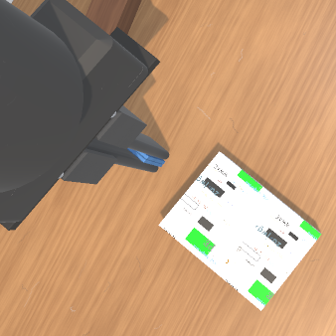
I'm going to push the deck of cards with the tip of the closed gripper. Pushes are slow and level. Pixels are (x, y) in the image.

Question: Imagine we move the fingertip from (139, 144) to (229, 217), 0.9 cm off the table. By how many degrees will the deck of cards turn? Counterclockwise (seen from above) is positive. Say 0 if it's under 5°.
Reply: 0
